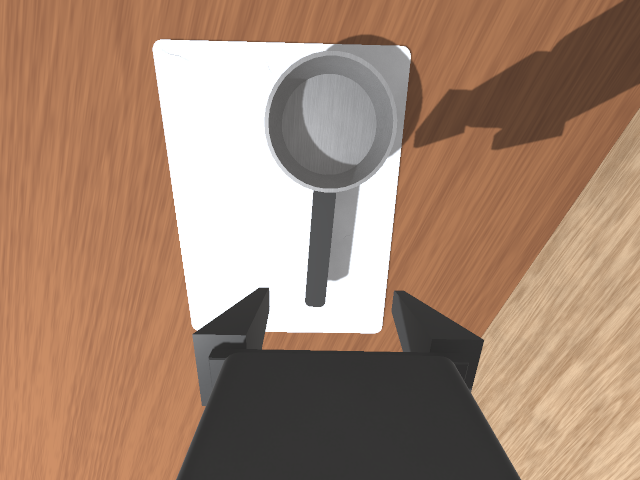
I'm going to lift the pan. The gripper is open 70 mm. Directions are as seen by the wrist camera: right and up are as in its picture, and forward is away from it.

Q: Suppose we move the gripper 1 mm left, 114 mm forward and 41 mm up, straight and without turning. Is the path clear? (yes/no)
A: yes

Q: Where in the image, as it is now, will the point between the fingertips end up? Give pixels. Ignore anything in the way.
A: [325, 231]
